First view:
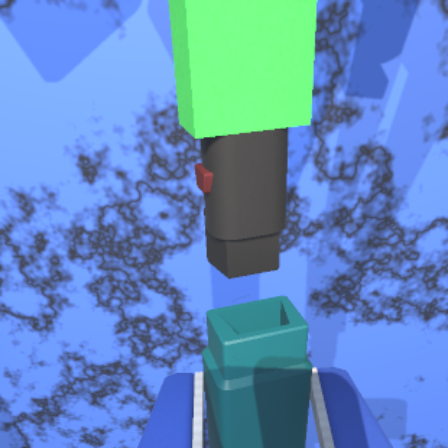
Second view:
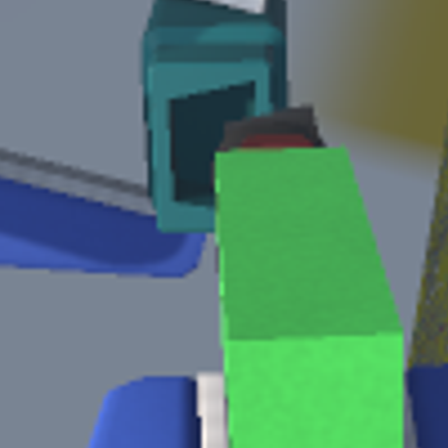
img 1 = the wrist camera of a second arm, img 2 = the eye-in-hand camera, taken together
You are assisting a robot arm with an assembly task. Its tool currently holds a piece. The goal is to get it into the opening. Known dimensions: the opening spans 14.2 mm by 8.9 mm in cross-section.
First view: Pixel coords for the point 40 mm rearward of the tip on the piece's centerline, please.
[241, 24]

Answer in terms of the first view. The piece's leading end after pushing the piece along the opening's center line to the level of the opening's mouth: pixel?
[246, 303]

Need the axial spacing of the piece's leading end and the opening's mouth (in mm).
8.6 mm

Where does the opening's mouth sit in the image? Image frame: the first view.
[256, 317]

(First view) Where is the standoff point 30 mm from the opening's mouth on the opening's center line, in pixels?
[257, 165]

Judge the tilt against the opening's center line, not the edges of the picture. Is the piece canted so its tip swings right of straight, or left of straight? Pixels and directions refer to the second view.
Left

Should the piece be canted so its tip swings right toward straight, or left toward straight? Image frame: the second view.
Right

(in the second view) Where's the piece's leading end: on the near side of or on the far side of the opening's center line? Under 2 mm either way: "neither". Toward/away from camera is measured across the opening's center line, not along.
neither

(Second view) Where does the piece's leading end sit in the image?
[268, 172]

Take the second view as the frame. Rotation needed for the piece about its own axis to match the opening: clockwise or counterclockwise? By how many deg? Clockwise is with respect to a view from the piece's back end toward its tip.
0 deg

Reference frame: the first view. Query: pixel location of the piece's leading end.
[246, 265]

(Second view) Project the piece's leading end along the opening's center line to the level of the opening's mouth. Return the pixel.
[268, 148]

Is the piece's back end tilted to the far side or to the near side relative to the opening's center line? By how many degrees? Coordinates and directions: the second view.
0 deg

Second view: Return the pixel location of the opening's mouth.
[213, 150]

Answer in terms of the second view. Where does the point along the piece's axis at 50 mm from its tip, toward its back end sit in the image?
[301, 377]

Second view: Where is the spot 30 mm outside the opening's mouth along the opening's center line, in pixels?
[202, 246]

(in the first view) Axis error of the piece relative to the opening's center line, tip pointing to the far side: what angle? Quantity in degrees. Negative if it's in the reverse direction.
-3

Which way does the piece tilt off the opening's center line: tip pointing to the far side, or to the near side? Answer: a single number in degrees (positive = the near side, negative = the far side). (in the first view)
3
